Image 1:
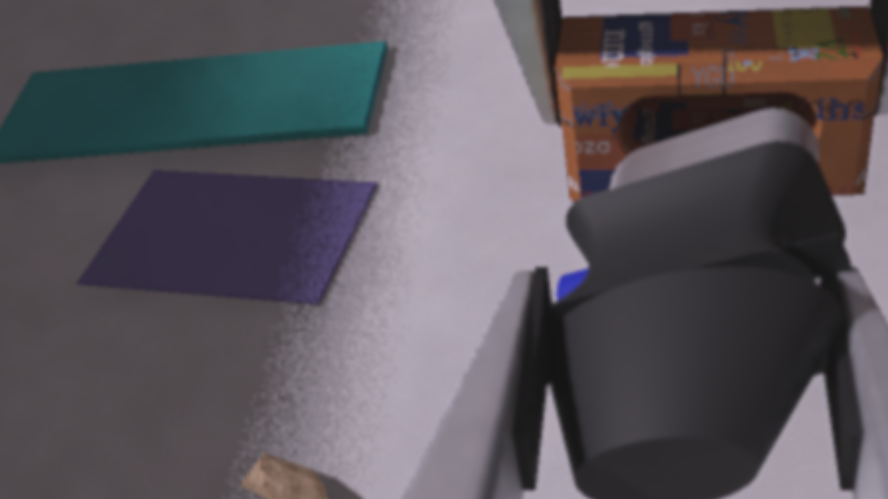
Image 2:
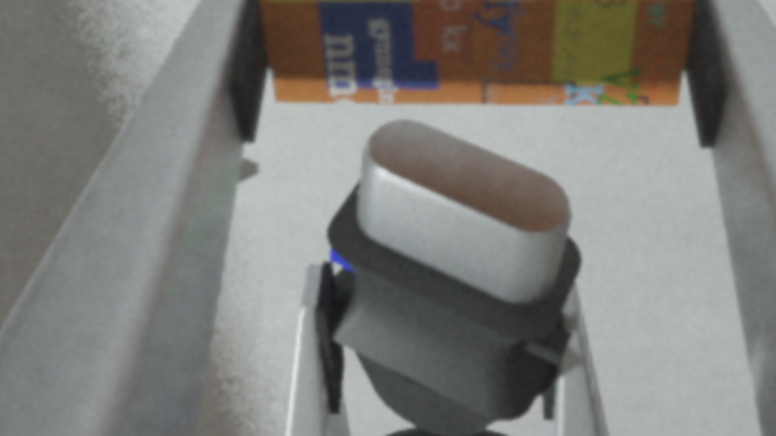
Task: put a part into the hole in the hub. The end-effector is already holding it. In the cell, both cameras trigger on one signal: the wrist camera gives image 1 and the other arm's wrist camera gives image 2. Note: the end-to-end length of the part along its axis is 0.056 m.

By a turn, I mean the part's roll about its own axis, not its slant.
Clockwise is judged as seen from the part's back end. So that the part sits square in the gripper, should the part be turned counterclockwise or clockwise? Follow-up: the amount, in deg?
23 deg clockwise

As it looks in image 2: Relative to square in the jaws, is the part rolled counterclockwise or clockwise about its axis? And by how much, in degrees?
23 deg clockwise

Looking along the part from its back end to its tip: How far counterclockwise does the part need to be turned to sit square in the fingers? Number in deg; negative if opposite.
-23
